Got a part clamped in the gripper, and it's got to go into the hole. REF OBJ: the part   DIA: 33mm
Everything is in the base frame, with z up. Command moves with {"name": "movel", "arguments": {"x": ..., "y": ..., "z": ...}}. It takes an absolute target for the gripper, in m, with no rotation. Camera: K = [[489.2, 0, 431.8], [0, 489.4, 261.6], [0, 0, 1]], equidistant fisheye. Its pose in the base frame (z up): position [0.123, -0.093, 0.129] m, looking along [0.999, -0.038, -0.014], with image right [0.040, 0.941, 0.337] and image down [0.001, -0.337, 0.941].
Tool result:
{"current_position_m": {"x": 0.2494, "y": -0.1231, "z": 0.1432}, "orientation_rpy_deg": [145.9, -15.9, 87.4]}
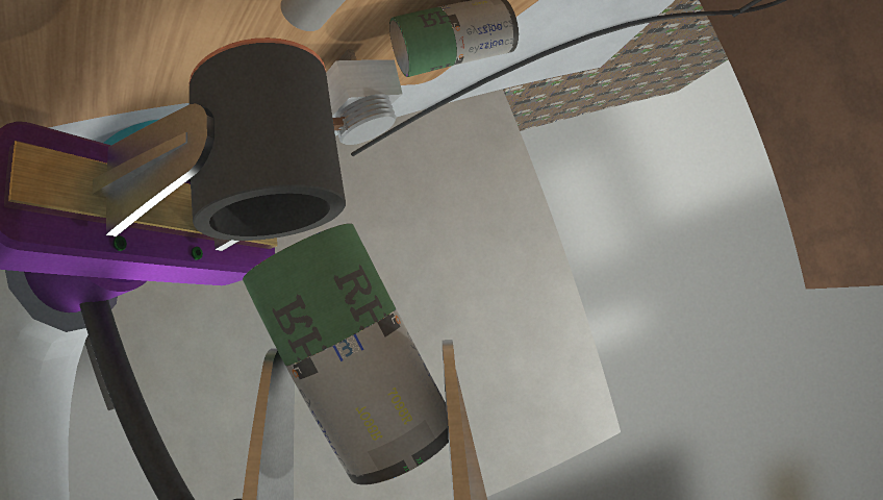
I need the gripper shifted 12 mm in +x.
{"name": "movel", "arguments": {"x": 0.2614, "y": -0.1231, "z": 0.1432}}
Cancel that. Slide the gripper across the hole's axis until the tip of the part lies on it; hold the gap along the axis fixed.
{"name": "movel", "arguments": {"x": 0.2509, "y": -0.1303, "z": 0.1425}}
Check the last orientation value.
[145.9, -15.9, 87.4]
